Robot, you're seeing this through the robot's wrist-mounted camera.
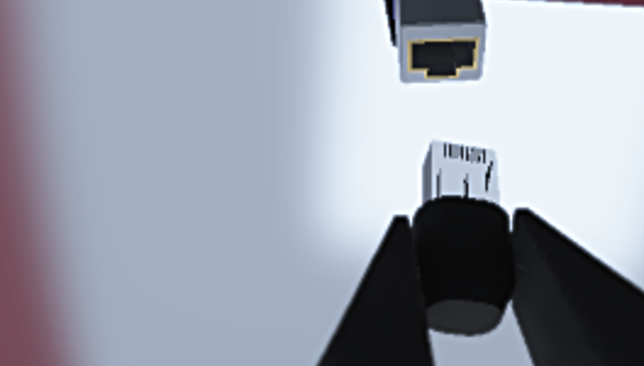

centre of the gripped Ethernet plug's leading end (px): [459, 156]
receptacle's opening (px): [442, 54]
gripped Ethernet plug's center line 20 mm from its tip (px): [461, 244]
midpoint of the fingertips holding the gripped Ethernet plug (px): [460, 259]
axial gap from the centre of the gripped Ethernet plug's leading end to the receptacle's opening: 21.0 mm
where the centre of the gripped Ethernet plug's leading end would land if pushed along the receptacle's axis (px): [447, 73]
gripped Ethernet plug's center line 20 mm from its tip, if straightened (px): [471, 251]
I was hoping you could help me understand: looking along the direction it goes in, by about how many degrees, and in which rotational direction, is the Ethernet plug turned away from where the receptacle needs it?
13° clockwise
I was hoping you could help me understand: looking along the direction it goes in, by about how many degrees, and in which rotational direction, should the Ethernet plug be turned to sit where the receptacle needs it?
13° counterclockwise
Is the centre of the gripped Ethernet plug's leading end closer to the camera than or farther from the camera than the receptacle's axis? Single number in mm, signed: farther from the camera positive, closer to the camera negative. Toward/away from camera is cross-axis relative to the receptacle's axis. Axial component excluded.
5.2
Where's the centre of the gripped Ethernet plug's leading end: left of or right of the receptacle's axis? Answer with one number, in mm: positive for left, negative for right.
-0.4
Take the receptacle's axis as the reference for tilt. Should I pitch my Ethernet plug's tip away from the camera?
No.
